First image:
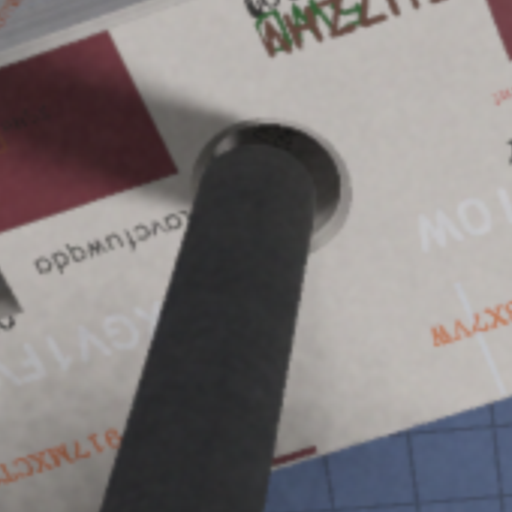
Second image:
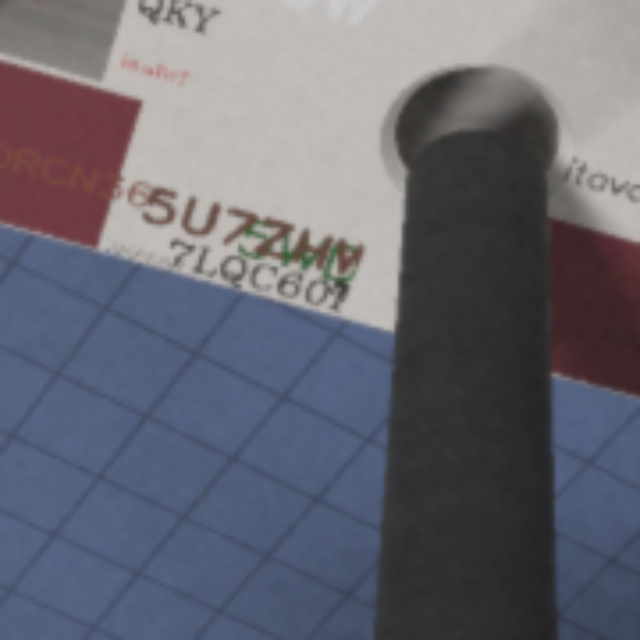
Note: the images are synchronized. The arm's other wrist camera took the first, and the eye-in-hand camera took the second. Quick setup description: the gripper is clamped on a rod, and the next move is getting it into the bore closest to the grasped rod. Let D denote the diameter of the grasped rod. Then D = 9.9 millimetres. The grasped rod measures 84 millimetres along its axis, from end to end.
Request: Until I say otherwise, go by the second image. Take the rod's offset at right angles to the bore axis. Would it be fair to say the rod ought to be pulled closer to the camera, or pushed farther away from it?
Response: pulled
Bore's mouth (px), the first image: (271, 190)
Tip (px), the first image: (257, 197)
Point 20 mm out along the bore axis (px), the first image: (245, 308)
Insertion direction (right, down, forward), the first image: [-0.03, -0.47, 0.88]
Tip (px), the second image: (476, 187)
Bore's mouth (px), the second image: (477, 145)
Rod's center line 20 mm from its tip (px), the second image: (471, 379)
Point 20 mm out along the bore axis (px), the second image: (472, 329)
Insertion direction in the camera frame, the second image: [0.02, -0.55, 0.84]
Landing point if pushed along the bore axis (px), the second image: (476, 159)
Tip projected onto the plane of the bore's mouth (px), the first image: (261, 180)
